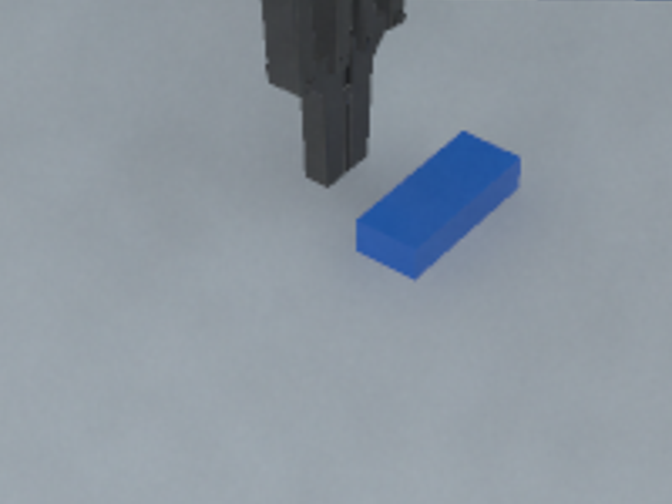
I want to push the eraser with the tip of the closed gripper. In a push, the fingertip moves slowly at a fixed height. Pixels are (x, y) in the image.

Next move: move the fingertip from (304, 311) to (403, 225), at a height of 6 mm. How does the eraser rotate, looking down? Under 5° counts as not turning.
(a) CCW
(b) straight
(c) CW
b
